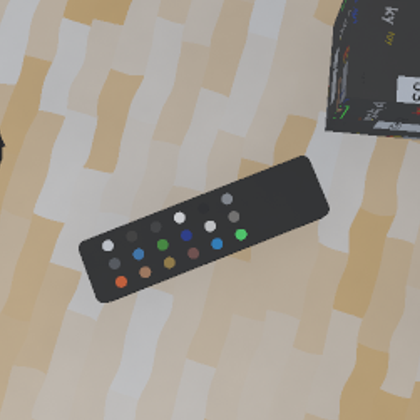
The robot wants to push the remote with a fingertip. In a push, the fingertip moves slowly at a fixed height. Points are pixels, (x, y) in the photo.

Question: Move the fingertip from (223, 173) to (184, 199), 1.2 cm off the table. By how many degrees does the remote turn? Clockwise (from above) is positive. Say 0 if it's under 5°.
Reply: 0
